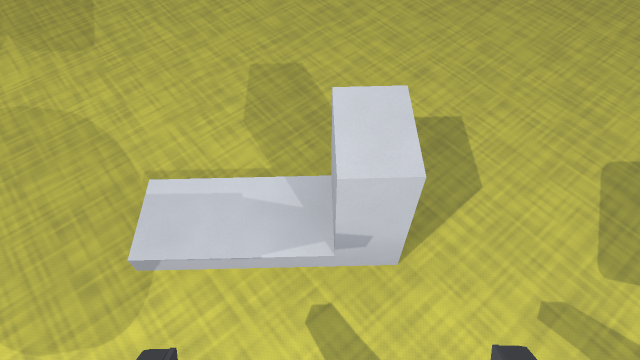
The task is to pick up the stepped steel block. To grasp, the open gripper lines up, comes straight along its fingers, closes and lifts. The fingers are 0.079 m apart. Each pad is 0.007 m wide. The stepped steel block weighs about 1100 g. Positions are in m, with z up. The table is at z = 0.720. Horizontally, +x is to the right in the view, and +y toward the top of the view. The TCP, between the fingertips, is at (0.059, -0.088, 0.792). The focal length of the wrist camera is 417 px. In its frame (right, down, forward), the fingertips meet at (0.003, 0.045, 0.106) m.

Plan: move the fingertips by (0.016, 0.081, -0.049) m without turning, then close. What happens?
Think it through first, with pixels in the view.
Open fingertips: (278, 195) and (449, 193)
Their height above the table: 0.023 m
Way in: clear.
The fingers overlap it by 0.035 m from their tips.
Width at the pads: 0.029 m
Once gripped, the pads press on it head-on.
Weight: about 1100 g
Center of mass: (320, 197)
The pads can hold that.
Answer: It's held firmly, and lifts cleanly.

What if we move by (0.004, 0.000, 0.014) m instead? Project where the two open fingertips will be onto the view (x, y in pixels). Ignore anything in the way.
(179, 343) and (530, 339)

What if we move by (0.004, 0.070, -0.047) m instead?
(248, 215) and (427, 213)

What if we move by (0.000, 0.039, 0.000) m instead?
(203, 224) and (460, 221)

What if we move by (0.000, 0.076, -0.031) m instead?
(235, 183) and (423, 181)

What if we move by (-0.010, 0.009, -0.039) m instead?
(185, 357) and (417, 355)
